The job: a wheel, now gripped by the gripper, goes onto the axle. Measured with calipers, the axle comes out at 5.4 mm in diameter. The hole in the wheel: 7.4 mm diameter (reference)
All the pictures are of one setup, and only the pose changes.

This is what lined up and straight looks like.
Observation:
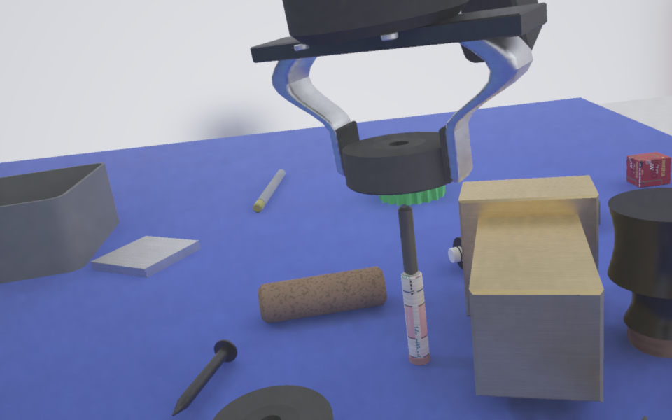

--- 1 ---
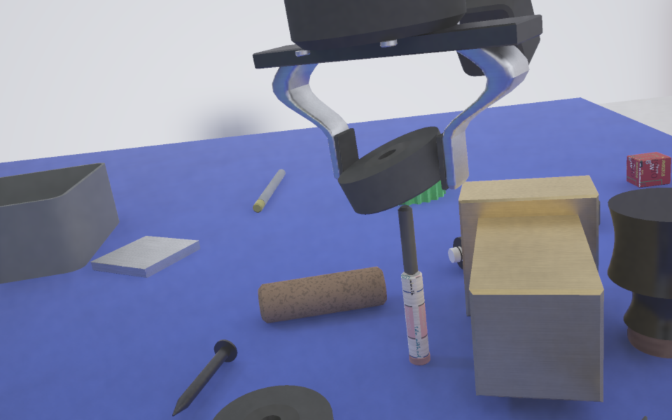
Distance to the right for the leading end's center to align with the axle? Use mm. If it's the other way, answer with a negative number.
-0.4

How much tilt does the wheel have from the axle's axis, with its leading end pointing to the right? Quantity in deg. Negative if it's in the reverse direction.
21

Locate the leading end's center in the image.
[403, 185]

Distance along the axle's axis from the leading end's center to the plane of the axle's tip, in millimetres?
7.5 mm

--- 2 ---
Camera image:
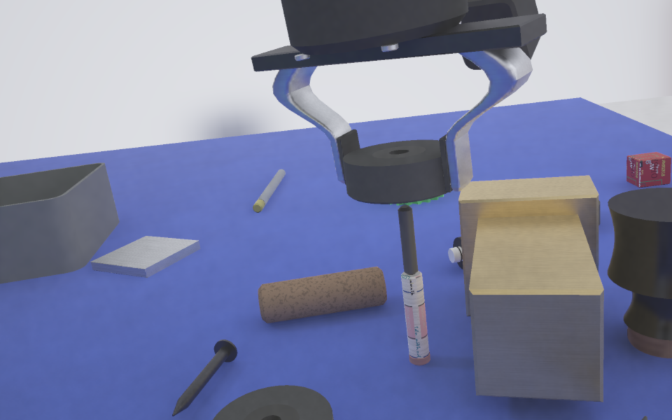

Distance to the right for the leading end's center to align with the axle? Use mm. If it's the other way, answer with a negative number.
0.1

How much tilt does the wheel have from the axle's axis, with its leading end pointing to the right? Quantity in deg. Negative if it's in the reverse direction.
0

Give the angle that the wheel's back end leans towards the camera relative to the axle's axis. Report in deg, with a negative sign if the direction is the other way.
0

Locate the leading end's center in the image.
[402, 187]

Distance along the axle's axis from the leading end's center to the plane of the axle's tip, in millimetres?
7.3 mm

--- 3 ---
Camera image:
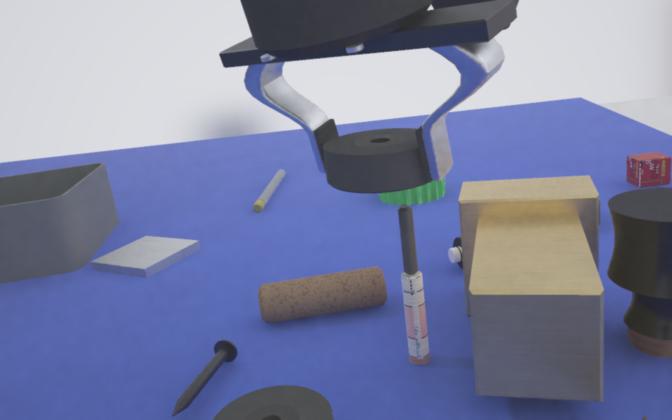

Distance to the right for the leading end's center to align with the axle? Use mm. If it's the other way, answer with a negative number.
6.8

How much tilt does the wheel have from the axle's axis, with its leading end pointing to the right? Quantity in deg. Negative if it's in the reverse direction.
-2

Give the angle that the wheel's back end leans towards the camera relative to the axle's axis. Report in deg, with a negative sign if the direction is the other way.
2

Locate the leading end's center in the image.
[383, 176]

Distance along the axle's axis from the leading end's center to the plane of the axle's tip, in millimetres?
12.6 mm

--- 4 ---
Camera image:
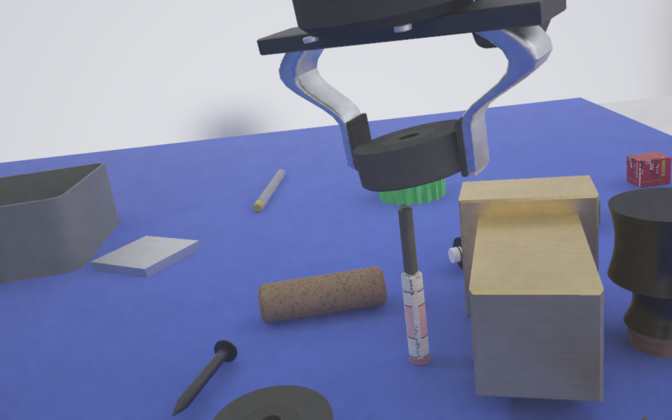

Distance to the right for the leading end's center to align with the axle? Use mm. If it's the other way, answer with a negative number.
-5.9

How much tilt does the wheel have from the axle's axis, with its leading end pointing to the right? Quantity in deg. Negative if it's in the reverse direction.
9

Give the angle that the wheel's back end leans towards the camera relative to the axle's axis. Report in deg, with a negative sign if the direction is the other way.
-1

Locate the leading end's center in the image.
[417, 172]

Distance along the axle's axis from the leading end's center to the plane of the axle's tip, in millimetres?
13.4 mm

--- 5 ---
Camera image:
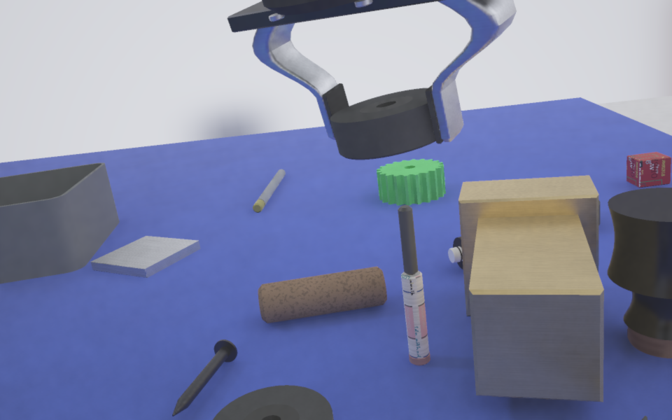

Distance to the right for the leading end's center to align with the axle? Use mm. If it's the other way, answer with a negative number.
1.3

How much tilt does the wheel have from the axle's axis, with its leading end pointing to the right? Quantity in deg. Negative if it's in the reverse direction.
7

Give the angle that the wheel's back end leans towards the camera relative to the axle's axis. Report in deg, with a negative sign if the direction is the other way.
3

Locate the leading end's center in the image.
[394, 140]

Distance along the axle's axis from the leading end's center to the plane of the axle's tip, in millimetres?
24.8 mm

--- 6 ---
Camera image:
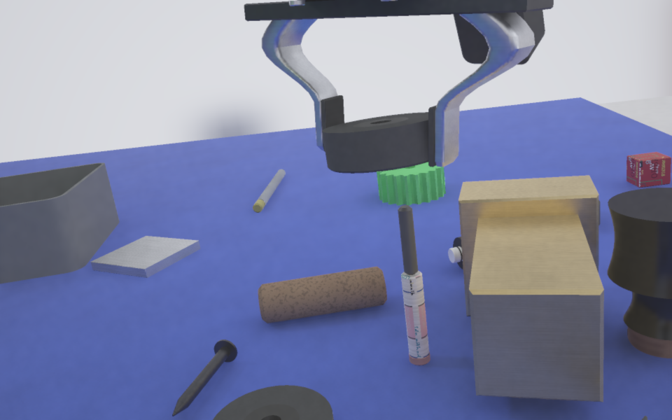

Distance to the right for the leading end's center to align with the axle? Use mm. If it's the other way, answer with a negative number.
5.1

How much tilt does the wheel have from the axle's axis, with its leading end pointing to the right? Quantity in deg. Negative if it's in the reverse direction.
1

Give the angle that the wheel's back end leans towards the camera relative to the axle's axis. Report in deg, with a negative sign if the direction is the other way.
-3

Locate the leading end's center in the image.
[385, 160]

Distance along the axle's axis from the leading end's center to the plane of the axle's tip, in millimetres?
19.9 mm
